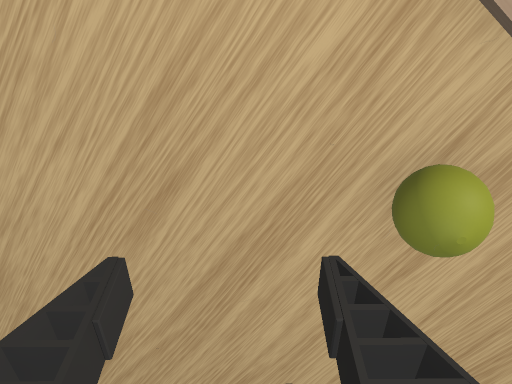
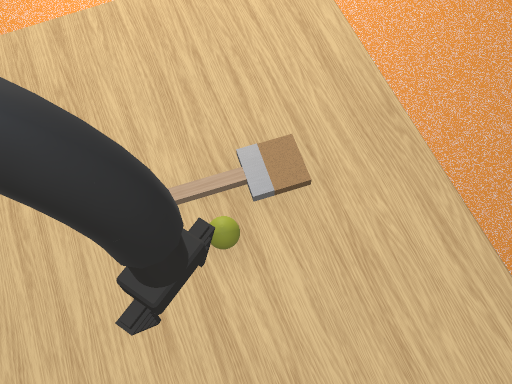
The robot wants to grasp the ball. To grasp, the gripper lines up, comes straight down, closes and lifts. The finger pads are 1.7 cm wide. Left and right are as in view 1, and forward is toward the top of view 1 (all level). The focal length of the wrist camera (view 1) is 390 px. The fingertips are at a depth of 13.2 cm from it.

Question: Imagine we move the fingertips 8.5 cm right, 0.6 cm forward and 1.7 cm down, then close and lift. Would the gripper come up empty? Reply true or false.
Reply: true
